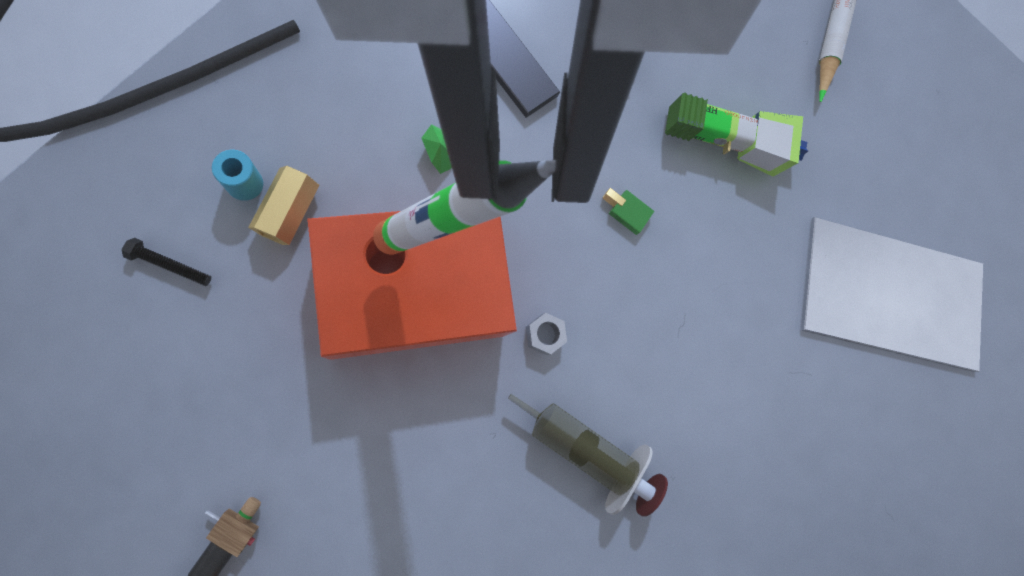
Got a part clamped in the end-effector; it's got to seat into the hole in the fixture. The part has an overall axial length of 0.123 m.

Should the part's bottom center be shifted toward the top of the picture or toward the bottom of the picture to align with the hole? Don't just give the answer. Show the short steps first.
Bottom at (389, 237), hole at (385, 254)
Gap along the axis ≈ 22.3 mm
Pushed straight in, it lands at (390, 248)
Its miss has a component of 5.7 px toward the top of the picture
Scale that way ≈ 2.11 px/mm
Offset = 5.7 / 2.11 = 2.7 mm
Final answer: down

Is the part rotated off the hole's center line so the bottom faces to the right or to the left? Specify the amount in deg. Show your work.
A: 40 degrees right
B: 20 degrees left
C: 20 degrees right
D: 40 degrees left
Bottom at (389, 237)
50 mm back along its center line: (437, 216)
If it were straight, that would be at (387, 202)
The difference has a component of 50.2 px to the right
At about 2.9 px/mm, that's 50.2 / 2.9 = 17.3 mm
Its top leans asin(17.3 / 50) = 20° that way, so its bottom points to the left
Final answer: B

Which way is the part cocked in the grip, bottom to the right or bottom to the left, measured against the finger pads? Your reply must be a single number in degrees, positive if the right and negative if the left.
-32

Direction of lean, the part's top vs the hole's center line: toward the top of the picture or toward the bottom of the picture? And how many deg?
down, 3 degrees

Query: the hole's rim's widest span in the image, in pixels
40 px

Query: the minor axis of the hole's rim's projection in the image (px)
38 px

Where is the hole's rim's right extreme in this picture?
(405, 255)

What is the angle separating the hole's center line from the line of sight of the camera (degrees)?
12 degrees

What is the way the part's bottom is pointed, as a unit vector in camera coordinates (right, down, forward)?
[-0.52, 0.08, 0.85]
